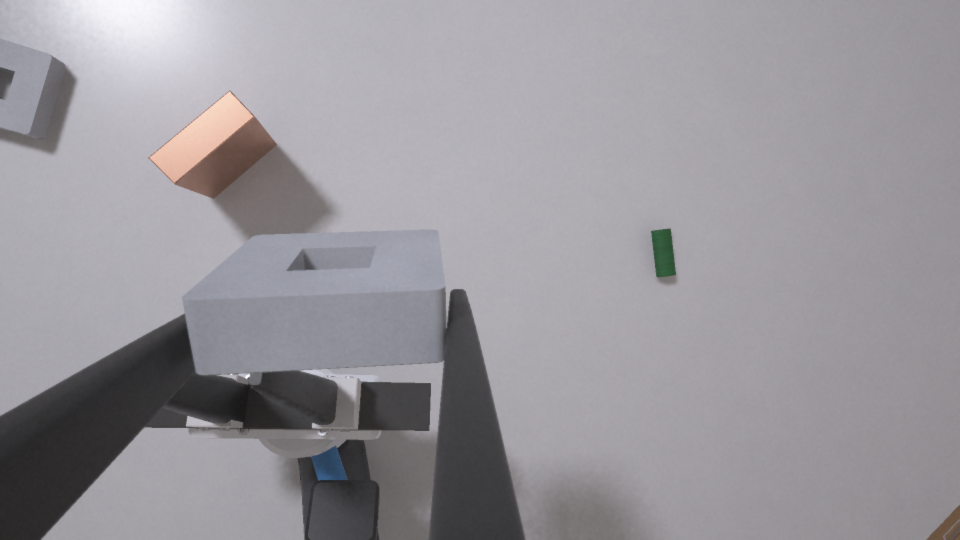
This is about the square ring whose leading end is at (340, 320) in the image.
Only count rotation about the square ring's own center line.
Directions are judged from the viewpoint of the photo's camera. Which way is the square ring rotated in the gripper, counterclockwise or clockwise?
counterclockwise
